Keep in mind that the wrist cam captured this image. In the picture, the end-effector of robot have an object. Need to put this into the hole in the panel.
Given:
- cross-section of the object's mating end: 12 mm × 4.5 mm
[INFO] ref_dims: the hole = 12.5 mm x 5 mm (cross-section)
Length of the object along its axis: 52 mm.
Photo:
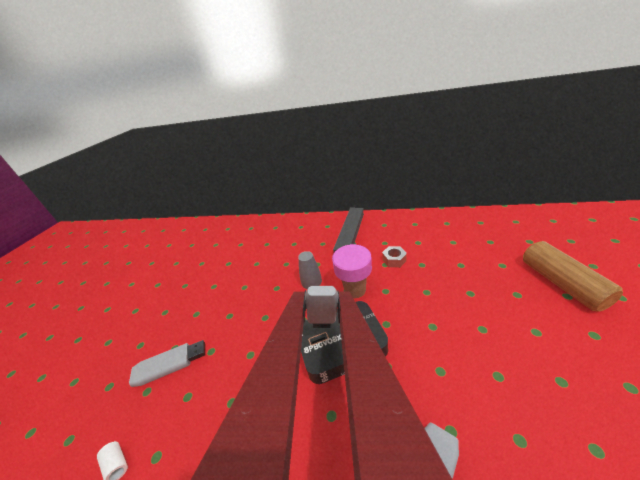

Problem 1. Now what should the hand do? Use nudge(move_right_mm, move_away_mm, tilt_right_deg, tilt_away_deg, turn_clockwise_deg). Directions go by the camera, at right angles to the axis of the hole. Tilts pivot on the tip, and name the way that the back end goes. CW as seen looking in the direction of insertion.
nudge(-4.4, -2.3, -4, 18, -19)

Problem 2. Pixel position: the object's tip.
[321, 325]

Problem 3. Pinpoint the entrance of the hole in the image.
[318, 338]

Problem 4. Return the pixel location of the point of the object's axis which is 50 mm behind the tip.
[321, 292]

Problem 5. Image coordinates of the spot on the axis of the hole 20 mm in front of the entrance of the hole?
[314, 321]

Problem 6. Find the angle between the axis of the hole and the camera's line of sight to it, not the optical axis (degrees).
34 deg

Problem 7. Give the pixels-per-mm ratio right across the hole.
1.4

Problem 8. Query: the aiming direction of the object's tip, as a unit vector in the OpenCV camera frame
[0.00, 0.62, 0.79]

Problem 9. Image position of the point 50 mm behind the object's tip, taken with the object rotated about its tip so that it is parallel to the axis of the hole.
[309, 273]

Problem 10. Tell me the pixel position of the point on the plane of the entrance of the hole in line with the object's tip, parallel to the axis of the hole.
[323, 334]

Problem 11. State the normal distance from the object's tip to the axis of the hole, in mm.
5 mm
